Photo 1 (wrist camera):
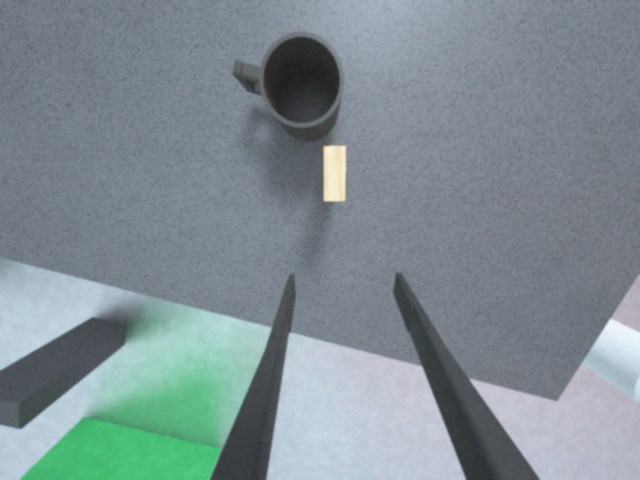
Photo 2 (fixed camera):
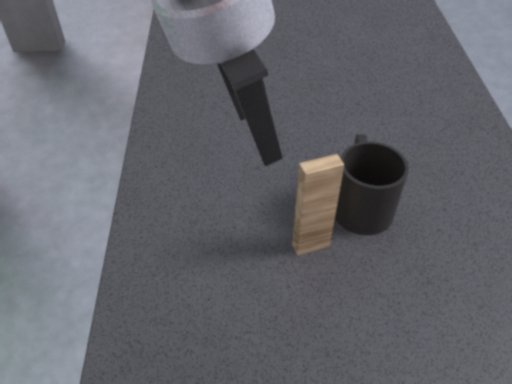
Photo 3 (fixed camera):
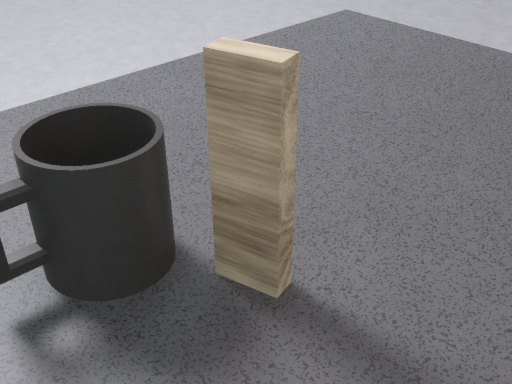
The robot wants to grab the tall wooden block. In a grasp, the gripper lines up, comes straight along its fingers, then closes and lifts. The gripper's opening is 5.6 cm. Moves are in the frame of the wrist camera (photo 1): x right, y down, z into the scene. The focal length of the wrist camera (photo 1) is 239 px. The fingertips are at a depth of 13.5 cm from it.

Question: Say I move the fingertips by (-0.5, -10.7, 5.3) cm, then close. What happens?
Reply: It's held firmly, and lifts cleanly.

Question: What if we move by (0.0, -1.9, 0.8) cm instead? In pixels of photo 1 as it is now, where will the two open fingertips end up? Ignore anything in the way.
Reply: (296, 250) and (390, 248)

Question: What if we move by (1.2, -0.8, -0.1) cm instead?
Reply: (316, 270) and (416, 268)
